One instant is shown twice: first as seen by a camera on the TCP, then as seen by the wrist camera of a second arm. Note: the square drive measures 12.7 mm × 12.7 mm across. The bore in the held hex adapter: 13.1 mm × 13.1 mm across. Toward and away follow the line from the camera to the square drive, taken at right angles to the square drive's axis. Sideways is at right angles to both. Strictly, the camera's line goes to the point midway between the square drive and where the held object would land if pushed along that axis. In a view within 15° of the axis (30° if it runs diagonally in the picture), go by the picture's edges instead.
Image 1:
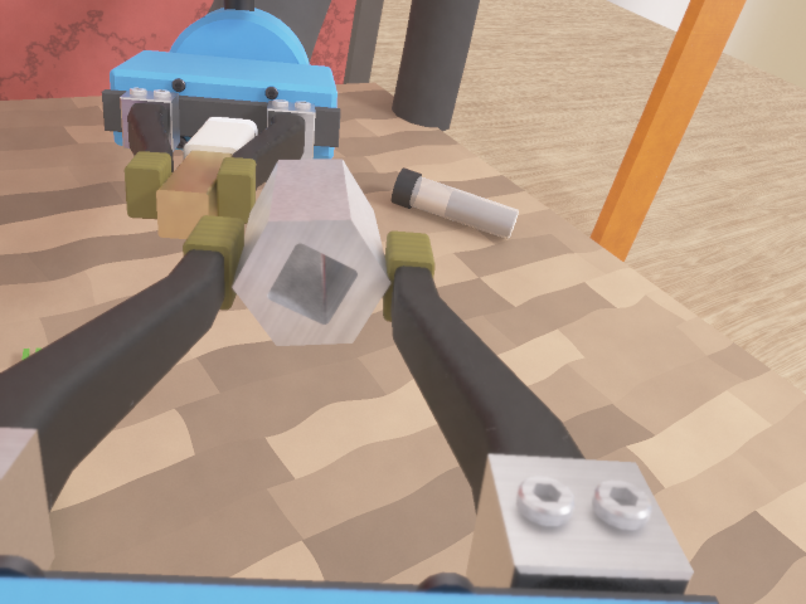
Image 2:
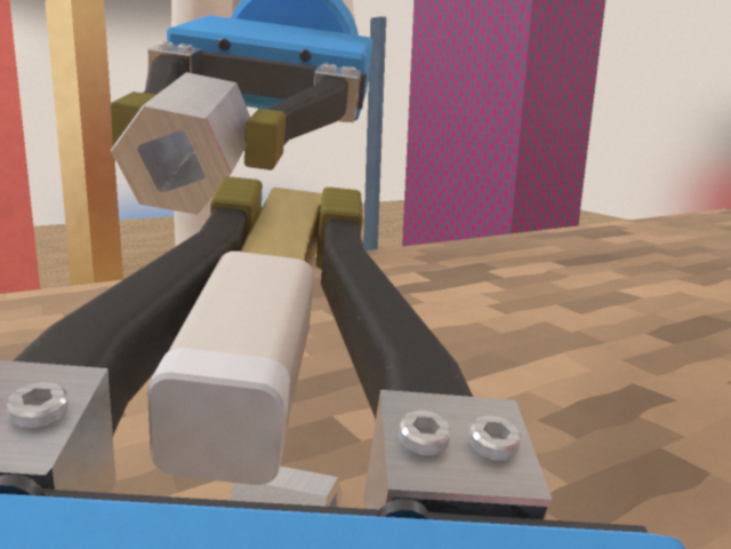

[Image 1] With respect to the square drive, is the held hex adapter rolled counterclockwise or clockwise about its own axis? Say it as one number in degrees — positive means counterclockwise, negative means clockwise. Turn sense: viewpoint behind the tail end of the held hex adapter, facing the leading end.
-25
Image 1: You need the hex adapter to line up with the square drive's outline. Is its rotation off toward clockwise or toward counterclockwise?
It's off toward clockwise.
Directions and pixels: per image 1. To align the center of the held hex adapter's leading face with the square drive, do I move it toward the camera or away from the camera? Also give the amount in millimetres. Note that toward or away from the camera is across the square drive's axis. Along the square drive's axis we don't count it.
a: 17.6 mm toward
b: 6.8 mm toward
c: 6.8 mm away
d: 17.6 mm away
d
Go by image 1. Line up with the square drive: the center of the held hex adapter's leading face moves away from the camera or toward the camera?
Away
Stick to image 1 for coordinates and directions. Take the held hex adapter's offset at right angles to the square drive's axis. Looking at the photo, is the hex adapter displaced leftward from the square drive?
No
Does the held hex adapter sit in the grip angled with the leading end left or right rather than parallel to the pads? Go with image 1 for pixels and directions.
Left
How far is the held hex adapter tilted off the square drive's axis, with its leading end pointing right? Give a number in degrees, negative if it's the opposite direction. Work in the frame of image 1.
-3
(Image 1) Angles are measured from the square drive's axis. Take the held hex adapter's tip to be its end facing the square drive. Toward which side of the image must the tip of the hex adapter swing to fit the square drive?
Right
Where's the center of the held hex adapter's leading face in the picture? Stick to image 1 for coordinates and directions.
[312, 211]
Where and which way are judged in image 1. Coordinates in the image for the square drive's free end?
[183, 215]
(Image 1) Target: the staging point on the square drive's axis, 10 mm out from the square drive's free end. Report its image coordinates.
[174, 229]
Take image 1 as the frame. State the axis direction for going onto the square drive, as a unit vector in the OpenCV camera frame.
[-0.07, -0.43, 0.90]
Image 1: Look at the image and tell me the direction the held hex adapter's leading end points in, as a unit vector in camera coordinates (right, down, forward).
[-0.12, -0.43, 0.89]
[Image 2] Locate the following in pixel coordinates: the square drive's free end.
[295, 214]
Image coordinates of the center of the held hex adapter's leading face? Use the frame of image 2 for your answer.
[171, 162]
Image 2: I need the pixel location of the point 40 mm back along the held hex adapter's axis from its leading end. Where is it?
[205, 122]
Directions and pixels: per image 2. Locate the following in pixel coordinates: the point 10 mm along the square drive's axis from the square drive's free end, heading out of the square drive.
[301, 200]
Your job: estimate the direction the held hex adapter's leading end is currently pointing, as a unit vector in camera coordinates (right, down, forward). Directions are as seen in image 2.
[0.02, 0.45, -0.89]
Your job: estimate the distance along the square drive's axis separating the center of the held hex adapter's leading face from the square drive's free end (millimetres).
7.8 mm
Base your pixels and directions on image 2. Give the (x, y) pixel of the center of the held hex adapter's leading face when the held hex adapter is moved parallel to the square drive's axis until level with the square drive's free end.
[161, 172]
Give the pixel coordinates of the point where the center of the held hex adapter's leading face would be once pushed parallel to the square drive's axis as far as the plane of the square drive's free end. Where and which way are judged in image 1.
[314, 201]
